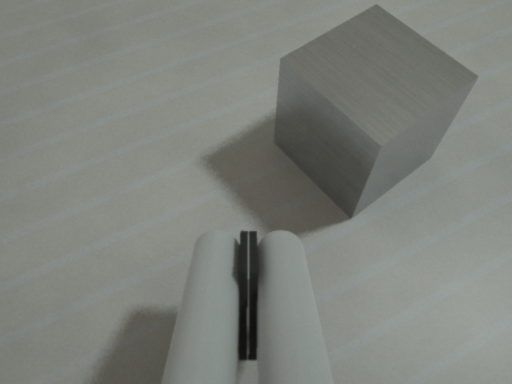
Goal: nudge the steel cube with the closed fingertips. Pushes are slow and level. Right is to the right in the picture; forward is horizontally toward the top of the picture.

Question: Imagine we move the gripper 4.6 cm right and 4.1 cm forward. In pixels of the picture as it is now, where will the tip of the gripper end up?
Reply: (404, 142)

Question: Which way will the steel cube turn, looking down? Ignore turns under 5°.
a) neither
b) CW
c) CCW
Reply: c
